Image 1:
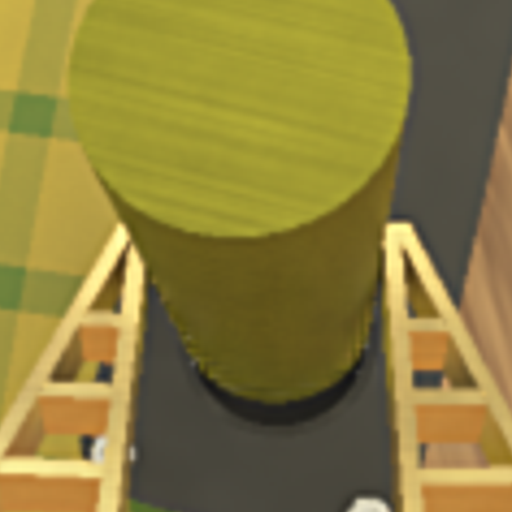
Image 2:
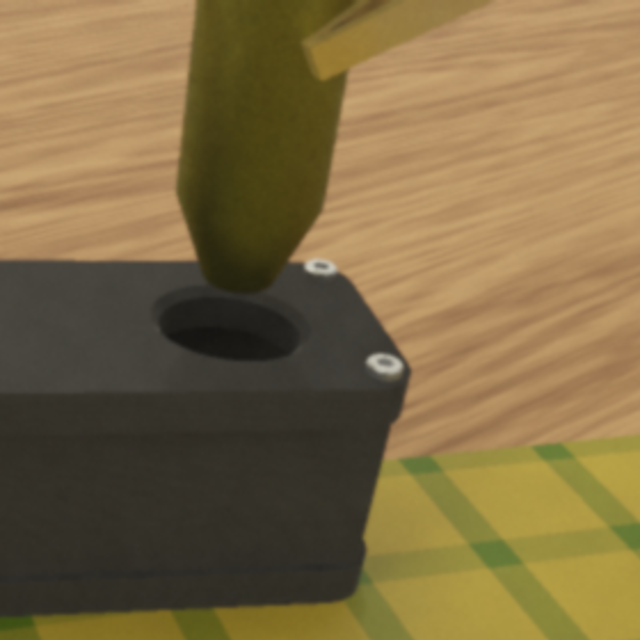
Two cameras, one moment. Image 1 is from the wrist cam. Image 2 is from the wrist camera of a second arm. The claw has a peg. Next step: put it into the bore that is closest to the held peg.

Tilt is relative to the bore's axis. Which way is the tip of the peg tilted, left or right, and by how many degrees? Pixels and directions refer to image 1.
Right, 2.6 degrees
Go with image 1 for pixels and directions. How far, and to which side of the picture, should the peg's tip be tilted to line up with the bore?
2.6° to the left
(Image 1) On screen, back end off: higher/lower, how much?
Higher, 2.5°
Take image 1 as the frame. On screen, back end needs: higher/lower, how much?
Lower, 2.5°
